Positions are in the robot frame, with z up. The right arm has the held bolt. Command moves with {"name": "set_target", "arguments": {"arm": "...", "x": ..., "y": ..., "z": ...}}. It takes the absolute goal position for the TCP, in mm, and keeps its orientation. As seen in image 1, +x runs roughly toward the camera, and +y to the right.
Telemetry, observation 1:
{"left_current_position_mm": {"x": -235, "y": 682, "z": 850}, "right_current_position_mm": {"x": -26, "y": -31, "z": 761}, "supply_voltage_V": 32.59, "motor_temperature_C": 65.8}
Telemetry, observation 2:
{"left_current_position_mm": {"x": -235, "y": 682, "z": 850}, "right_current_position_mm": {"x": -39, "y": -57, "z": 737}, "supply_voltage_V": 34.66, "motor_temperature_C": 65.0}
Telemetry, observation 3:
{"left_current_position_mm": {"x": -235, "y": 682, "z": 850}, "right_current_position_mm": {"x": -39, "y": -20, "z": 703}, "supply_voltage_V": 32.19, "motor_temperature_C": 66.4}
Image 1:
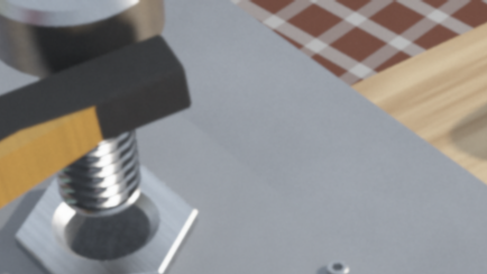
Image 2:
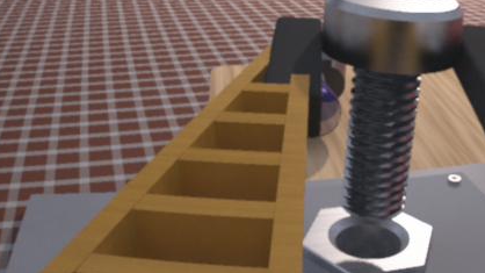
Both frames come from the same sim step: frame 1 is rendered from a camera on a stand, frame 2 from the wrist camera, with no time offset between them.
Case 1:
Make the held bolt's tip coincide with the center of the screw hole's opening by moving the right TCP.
{"name": "set_target", "arguments": {"arm": "right", "x": -39, "y": -20, "z": 694}}
